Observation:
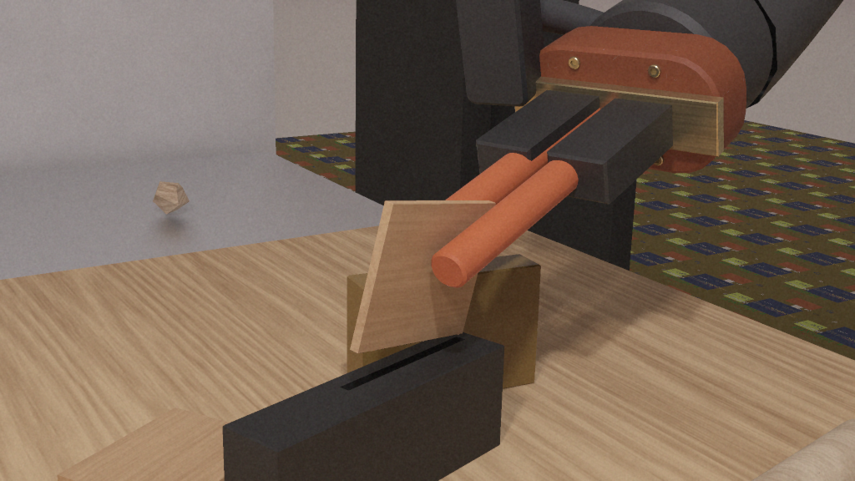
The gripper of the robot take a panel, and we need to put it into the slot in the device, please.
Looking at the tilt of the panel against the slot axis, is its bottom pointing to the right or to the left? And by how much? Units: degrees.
left, 12°

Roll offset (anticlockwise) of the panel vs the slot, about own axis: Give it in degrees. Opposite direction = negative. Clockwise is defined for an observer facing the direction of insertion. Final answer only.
3

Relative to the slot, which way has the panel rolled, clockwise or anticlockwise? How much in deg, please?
anticlockwise, 3°

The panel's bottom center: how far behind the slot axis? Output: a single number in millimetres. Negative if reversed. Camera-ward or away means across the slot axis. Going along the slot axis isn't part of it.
-0.8

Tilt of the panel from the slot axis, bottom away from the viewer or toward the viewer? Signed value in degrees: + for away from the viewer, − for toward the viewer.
-4

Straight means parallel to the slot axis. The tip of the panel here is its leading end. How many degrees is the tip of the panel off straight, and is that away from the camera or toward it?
4°, toward the camera
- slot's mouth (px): (406, 361)
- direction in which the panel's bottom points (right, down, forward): [-0.23, 0.95, 0.20]
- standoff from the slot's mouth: 7.3 mm
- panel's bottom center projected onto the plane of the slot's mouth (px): (409, 362)
